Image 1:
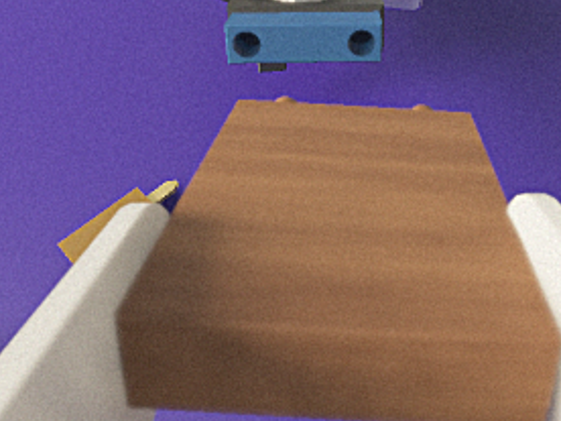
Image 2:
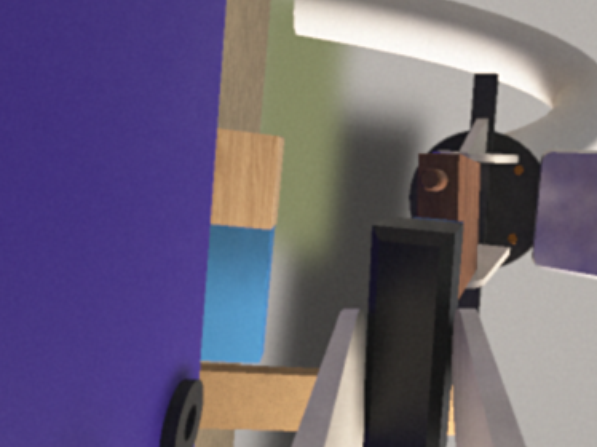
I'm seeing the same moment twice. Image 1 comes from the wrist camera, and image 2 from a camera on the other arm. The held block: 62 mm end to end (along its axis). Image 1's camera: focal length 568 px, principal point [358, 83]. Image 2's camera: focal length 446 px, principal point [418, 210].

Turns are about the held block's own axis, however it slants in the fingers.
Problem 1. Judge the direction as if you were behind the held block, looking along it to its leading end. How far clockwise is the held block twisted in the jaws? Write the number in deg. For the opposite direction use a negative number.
3
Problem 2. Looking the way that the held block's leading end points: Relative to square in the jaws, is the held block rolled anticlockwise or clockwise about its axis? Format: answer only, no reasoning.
clockwise
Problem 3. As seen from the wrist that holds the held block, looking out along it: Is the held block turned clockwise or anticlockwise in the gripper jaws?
clockwise
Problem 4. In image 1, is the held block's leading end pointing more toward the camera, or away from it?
away
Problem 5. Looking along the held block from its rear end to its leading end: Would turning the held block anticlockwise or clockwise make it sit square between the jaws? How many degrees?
3° anticlockwise
